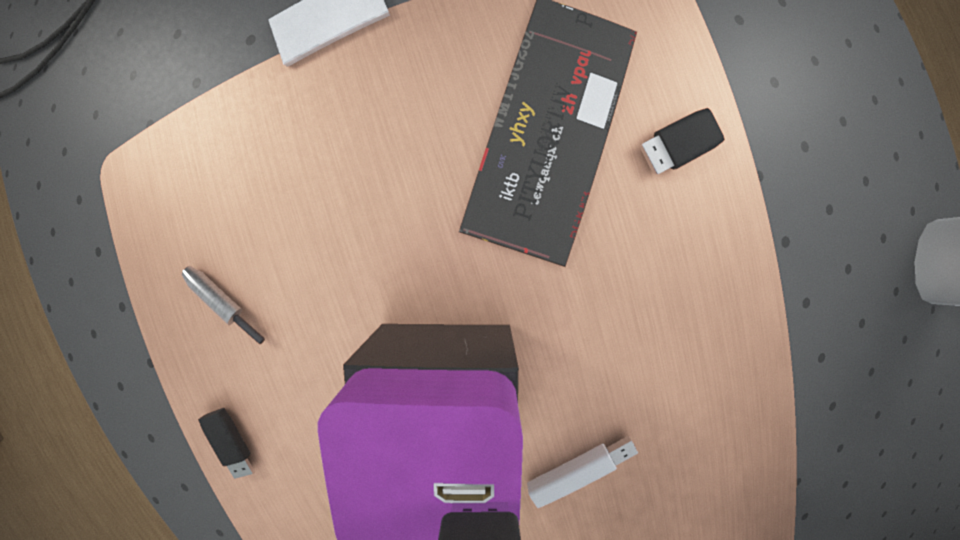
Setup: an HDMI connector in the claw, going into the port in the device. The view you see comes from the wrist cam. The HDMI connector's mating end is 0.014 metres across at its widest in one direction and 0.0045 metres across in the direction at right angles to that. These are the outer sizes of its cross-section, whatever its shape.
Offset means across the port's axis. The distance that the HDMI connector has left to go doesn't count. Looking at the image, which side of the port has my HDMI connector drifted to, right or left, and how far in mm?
Right, 4.4 mm
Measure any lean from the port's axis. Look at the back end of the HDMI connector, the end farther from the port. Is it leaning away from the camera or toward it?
Toward it
